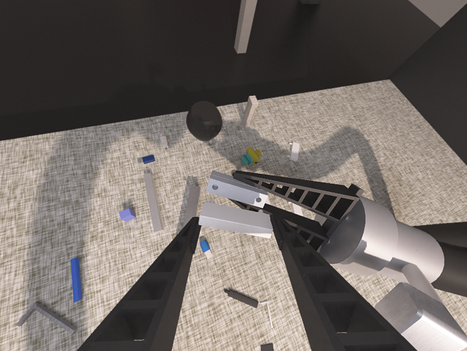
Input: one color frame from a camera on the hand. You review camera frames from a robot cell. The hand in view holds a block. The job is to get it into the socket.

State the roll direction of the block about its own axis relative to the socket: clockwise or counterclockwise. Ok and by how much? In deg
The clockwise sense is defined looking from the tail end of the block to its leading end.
counterclockwise, 7°
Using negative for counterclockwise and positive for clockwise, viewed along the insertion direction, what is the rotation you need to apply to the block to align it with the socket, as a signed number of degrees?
+7°
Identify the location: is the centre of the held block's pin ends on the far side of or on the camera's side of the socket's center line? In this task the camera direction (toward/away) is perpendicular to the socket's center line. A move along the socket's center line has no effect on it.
far side
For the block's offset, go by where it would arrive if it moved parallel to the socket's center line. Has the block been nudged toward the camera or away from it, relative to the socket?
Away from it
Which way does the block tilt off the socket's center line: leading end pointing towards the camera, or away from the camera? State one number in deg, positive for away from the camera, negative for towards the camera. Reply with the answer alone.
-1
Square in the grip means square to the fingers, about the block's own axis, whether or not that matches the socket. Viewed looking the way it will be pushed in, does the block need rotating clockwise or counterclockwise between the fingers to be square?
counterclockwise
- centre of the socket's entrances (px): [237, 193]
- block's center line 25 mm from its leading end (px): [235, 223]
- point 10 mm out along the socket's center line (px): [237, 198]
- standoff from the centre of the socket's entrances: 16 mm
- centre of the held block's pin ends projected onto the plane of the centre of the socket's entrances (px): [236, 197]
